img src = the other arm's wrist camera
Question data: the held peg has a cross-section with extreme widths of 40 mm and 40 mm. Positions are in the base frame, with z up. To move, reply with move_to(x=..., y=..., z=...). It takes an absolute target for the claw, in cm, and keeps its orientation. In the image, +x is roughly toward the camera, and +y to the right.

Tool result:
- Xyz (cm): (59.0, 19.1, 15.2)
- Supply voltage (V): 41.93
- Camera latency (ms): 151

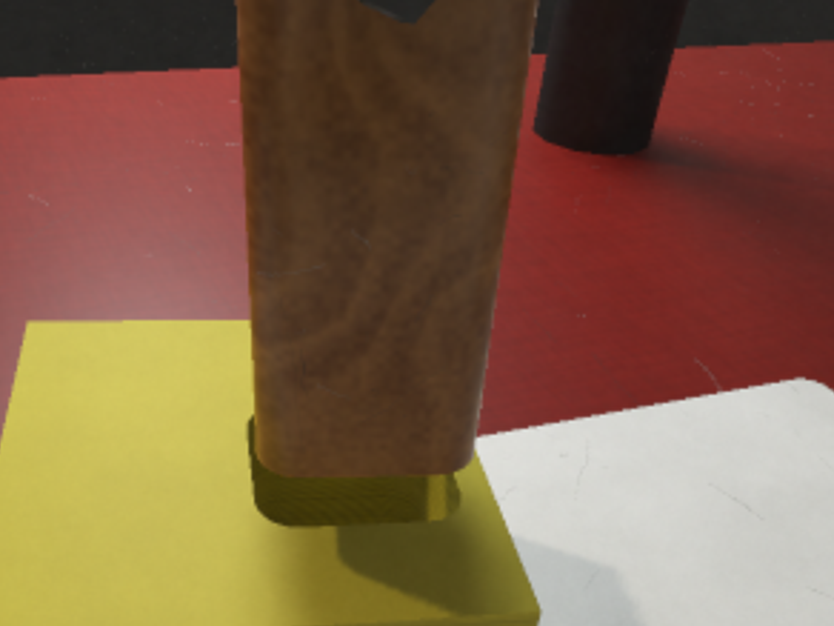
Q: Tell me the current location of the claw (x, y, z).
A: (59.0, 19.1, 15.2)
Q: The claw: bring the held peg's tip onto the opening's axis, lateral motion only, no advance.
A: move_to(x=58.3, y=19.0, z=15.2)
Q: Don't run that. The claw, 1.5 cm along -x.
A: move_to(x=57.5, y=19.1, z=15.2)
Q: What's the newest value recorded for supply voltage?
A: 41.93 V
